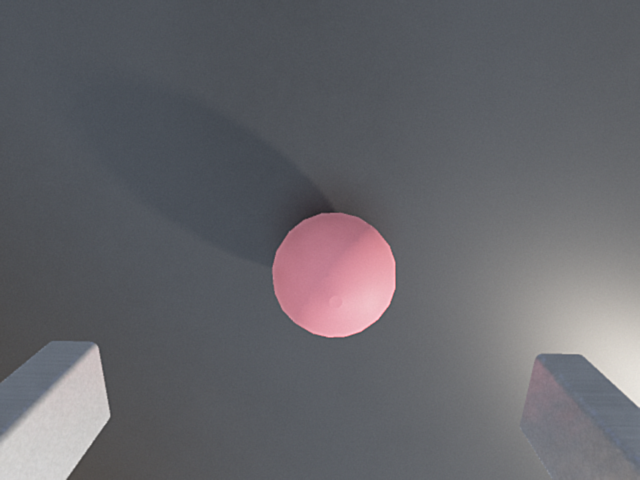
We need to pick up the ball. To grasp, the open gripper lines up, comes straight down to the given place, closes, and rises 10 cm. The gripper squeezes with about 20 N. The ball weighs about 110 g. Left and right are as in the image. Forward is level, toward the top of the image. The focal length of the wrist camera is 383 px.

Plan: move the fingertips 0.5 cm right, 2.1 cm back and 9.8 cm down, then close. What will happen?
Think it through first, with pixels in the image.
Open fingertips: (227, 288) and (431, 293)
Their height above the table: 6.4 cm
Way in: clear.
The fingers overlap it by 0.7 cm from their tips.
They meet a corner or a slope.
That's too steep for friction to hold.
Answer: It slips out of the fingers as they lift.

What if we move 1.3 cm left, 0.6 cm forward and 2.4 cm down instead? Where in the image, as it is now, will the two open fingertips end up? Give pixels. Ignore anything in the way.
(104, 311) and (446, 320)

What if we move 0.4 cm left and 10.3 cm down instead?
(208, 246) and (414, 252)

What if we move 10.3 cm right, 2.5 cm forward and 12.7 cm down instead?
(411, 189) and (604, 194)

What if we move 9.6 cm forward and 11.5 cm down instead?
(205, 41) and (433, 47)

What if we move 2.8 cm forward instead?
(86, 278) and (544, 289)

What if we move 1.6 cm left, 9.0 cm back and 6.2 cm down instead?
(175, 453) and (395, 458)

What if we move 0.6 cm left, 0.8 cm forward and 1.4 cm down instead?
(107, 322) and (482, 332)
